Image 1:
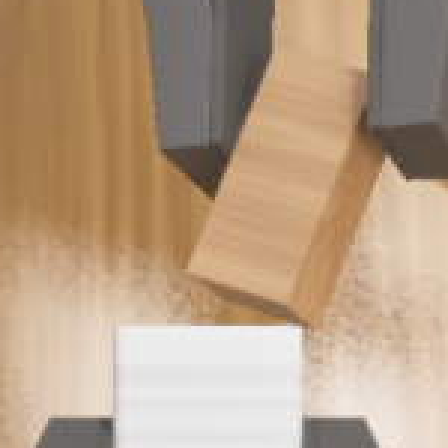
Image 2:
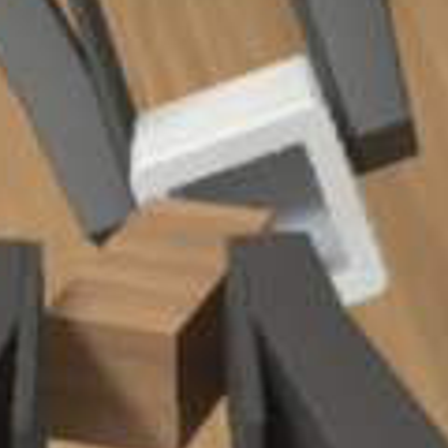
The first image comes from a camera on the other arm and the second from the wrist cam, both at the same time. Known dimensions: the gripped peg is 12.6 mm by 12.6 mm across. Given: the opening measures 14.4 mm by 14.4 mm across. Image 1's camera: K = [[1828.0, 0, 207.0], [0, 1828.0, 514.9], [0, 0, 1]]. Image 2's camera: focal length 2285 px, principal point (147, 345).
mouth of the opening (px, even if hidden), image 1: (207, 337)
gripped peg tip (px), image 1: (253, 302)
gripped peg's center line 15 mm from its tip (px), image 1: (301, 180)
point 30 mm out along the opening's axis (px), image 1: (207, 76)
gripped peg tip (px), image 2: (211, 262)
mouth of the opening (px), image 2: (259, 232)
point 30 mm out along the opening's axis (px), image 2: (273, 333)
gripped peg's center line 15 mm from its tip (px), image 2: (158, 327)
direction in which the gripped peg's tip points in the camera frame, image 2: [0.35, -0.43, 0.83]
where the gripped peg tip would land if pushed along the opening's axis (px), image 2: (210, 250)
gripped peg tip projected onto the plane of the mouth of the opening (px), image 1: (253, 337)
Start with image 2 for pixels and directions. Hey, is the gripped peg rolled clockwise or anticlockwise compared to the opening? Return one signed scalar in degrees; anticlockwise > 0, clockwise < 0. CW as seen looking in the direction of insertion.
-21
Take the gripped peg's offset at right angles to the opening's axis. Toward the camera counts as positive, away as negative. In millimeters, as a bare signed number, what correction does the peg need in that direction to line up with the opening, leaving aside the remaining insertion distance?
1
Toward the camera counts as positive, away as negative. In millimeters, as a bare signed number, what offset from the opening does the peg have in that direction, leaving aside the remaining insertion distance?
-1
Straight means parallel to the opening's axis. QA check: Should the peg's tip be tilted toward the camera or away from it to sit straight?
The tip should be tilted 5° away from the camera.
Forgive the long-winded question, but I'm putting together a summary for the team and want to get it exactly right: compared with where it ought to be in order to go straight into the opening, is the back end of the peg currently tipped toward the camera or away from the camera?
Away
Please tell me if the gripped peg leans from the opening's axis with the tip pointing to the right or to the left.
right
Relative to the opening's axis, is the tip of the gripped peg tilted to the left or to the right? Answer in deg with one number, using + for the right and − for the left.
21
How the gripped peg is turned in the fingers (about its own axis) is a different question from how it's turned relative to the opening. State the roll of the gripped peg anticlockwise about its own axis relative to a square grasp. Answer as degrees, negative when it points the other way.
0
